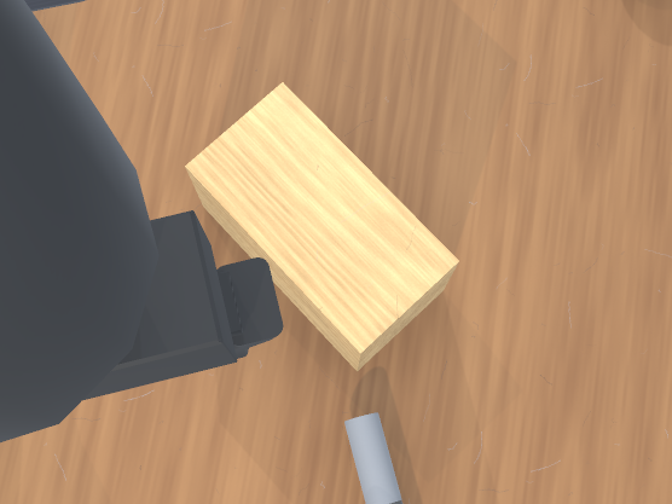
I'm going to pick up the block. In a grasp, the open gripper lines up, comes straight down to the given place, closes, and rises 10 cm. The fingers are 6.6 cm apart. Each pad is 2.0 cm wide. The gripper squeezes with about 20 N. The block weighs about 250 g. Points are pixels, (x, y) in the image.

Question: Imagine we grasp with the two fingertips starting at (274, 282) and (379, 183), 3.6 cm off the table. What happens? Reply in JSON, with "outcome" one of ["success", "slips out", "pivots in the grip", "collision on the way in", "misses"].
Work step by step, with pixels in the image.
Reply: Way in: clear.
The fingers overlap it by 2.9 cm from their tips.
Width at the pads: 5.6 cm
Once gripped, the pads press on it head-on.
Weight: about 250 g
Center of mass: (321, 231), 0.4 cm horizontally from the middle of where it's gripped
The pads can hold that.
Answer: {"outcome": "success"}
